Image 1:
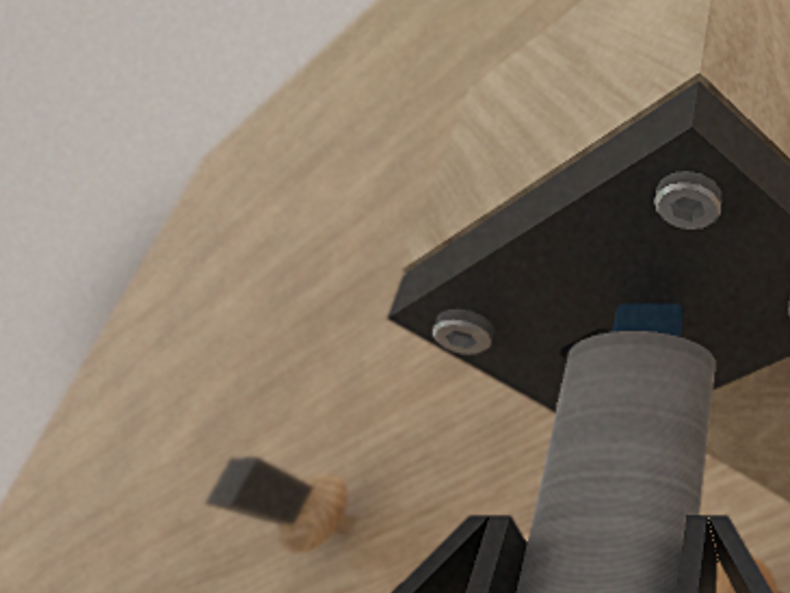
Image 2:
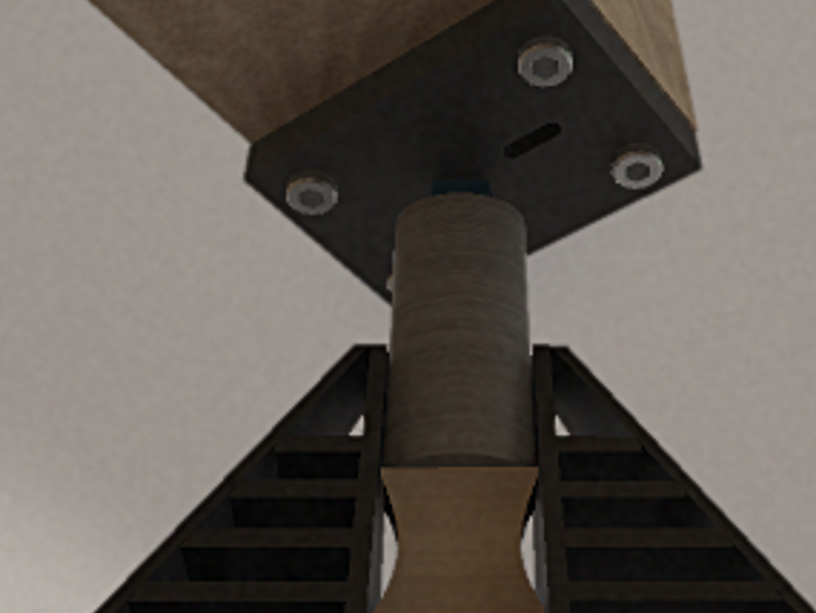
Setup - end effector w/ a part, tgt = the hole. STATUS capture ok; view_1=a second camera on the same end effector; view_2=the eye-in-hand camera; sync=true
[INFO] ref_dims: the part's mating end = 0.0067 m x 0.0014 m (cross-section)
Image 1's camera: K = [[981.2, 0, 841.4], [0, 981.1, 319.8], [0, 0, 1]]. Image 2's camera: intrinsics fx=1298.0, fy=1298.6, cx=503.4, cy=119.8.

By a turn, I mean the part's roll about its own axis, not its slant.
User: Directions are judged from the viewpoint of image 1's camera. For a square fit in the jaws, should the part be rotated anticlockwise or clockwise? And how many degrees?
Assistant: 0 deg
